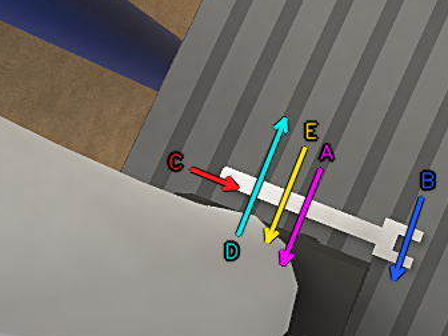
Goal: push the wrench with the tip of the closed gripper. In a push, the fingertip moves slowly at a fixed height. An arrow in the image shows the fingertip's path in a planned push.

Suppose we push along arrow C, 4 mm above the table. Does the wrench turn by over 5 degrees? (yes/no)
no
